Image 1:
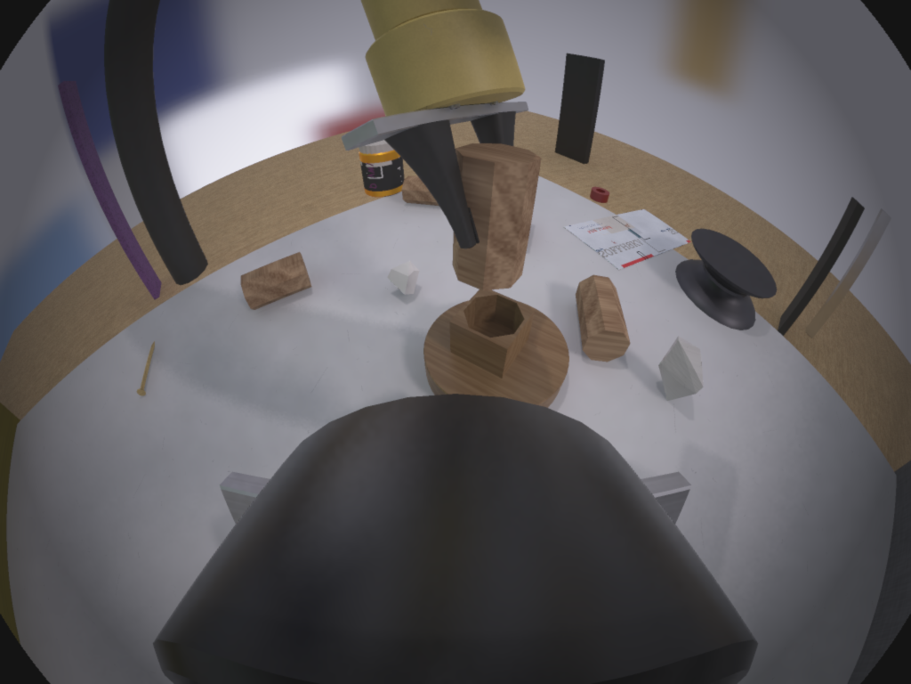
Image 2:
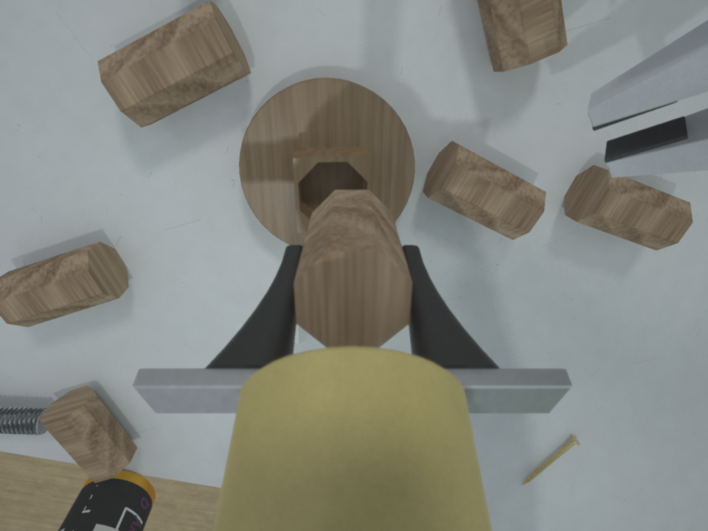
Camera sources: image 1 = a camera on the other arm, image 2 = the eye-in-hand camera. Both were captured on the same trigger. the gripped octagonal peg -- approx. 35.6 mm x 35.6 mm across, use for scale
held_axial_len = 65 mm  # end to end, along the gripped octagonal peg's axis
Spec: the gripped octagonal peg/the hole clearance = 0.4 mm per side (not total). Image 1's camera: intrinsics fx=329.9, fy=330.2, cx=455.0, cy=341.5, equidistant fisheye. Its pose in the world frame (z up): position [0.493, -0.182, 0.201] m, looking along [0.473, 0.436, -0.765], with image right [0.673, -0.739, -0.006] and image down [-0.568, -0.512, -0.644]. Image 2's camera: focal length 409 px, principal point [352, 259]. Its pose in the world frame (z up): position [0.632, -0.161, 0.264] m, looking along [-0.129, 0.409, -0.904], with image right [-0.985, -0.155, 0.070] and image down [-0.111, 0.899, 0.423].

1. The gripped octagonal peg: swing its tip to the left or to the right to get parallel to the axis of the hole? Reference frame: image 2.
Left

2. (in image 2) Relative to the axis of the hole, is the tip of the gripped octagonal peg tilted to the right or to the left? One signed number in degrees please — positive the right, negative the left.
4

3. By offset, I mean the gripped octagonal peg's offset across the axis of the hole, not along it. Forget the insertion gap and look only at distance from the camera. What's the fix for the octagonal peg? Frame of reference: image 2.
Move it toward the camera.

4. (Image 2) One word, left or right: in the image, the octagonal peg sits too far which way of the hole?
right

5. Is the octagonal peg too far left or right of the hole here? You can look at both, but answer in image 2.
right

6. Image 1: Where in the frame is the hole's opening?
[493, 314]

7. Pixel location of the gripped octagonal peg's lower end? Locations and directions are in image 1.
[487, 269]

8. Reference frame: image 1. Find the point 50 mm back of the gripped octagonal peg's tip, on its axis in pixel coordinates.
[495, 182]

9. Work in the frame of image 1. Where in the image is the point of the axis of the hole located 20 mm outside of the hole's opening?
[496, 291]

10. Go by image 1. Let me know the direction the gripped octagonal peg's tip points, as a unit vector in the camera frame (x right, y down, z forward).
[-0.03, 0.69, 0.73]

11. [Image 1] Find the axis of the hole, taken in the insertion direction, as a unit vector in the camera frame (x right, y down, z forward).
[0.01, 0.64, 0.77]

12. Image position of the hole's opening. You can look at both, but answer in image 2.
[333, 196]

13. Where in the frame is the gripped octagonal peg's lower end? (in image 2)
[352, 228]

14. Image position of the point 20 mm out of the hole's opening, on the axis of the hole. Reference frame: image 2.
[334, 207]

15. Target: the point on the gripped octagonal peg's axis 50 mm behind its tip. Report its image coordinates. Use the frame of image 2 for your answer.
[352, 280]

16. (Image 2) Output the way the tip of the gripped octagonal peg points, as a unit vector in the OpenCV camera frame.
[-0.01, -0.43, 0.90]

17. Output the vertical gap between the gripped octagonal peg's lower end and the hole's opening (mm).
39.1 mm

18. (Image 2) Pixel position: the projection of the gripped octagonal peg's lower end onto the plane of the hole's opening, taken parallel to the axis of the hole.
[347, 202]

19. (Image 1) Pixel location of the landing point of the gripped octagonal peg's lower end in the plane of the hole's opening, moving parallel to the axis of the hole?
[483, 319]
